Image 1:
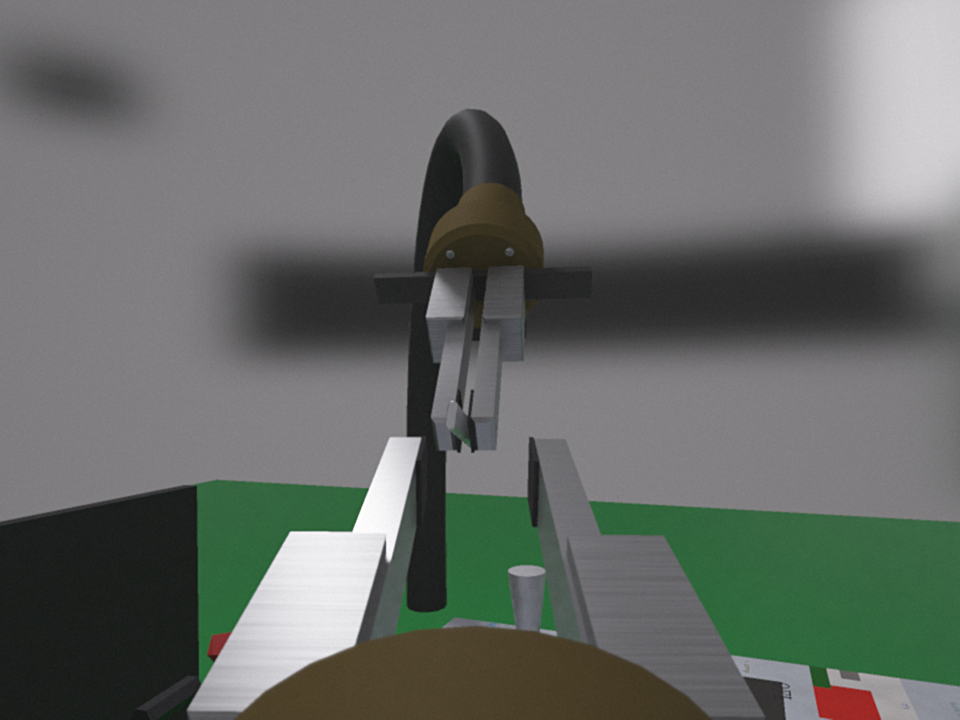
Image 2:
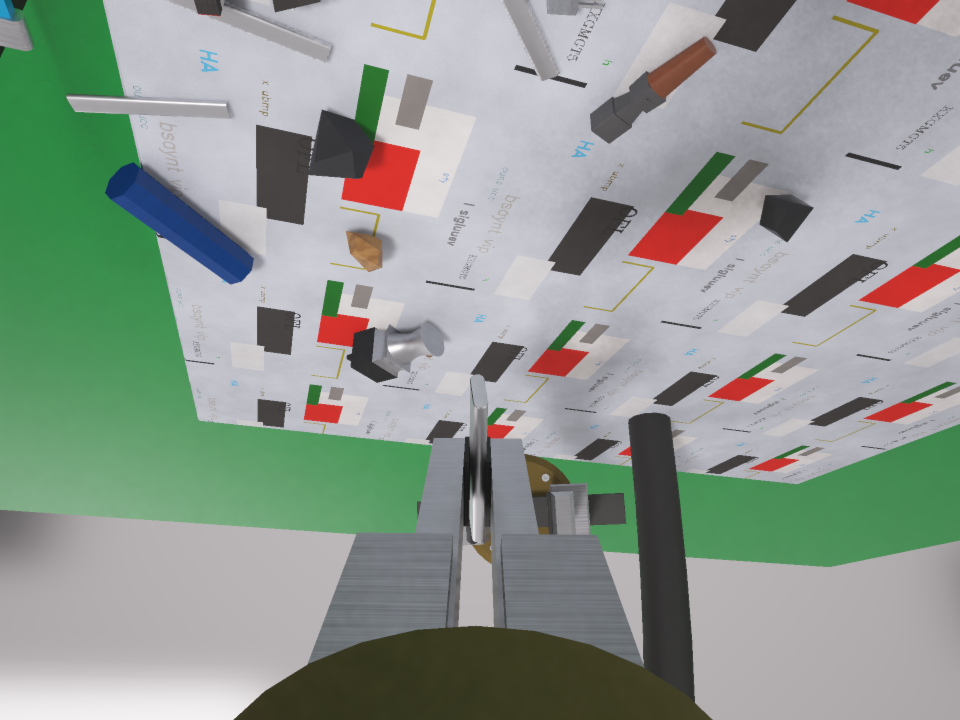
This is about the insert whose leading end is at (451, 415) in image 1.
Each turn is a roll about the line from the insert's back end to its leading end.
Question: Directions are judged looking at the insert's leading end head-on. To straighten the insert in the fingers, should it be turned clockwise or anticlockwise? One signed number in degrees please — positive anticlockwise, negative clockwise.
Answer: 7
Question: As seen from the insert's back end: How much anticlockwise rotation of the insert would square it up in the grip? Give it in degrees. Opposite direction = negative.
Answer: -7
